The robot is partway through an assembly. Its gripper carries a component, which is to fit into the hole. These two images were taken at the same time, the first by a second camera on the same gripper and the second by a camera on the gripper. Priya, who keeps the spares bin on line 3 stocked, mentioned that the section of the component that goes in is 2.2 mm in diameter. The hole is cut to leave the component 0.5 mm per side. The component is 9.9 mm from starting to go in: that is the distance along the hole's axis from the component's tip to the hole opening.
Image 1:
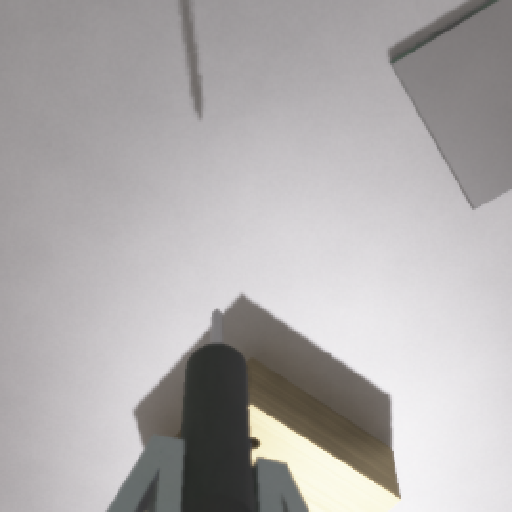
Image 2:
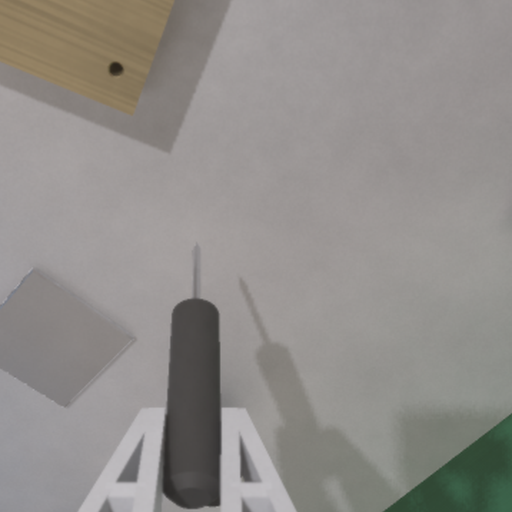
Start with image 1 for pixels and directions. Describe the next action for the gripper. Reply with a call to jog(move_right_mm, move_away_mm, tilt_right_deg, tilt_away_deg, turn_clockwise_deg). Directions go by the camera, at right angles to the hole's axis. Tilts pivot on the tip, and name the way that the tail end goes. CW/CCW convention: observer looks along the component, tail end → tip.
jog(8.4, 43.9, -2, 9, 0)

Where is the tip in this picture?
[217, 308]

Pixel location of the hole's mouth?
[252, 443]

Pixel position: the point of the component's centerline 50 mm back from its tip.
[216, 433]

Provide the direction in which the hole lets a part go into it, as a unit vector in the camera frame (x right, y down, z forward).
[0.00, -0.57, 0.82]

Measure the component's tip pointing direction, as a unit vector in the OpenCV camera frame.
[-0.03, -0.43, 0.90]

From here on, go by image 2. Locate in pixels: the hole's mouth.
[115, 69]

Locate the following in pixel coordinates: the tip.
[197, 242]

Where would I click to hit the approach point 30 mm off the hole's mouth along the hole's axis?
[98, 110]

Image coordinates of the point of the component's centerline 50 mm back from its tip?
[194, 387]

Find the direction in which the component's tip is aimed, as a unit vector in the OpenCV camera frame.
[-0.01, -0.70, 0.72]

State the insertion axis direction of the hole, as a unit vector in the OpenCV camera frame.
[0.00, -0.57, 0.82]

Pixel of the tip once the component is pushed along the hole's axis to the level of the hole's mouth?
[198, 225]

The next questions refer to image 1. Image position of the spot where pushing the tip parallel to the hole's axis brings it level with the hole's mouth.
[218, 283]

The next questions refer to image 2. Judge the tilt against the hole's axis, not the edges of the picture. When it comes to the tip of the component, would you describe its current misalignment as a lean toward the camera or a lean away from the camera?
Toward

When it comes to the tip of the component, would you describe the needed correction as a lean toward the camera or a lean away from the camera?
Away
